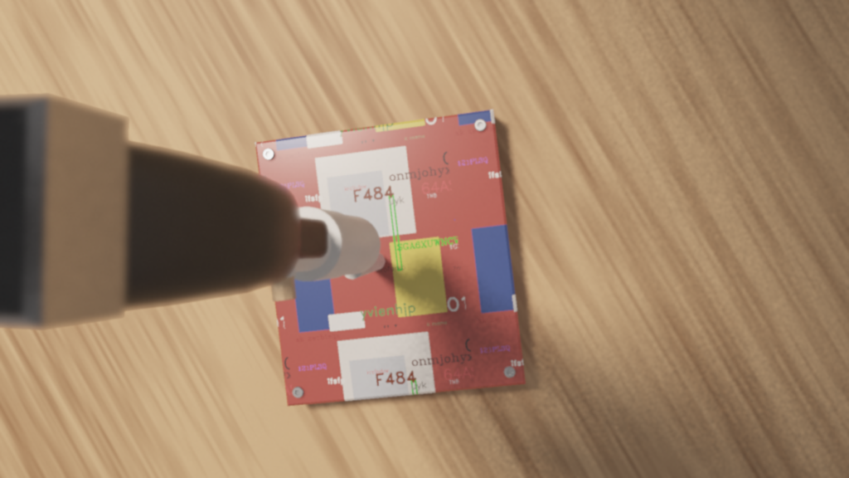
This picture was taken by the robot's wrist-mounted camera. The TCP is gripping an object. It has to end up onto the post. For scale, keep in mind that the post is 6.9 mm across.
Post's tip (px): (352, 268)
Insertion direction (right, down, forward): [0.11, -0.03, 0.99]
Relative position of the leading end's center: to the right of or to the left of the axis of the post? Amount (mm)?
Right, 1.8 mm
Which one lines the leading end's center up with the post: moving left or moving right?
Left
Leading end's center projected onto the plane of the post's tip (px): (357, 244)
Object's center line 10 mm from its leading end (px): (342, 244)
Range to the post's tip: 21.4 cm
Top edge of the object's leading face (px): (353, 216)
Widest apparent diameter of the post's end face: 21 px
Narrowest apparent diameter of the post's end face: 21 px
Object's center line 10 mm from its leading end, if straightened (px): (345, 246)
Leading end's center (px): (352, 245)
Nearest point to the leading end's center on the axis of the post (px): (347, 270)
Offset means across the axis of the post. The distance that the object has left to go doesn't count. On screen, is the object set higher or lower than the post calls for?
higher
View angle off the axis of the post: 13°
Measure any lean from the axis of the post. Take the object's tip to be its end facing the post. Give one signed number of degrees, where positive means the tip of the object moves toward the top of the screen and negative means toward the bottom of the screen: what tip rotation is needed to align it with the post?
2
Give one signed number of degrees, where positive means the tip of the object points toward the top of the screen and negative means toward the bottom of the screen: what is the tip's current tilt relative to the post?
-2
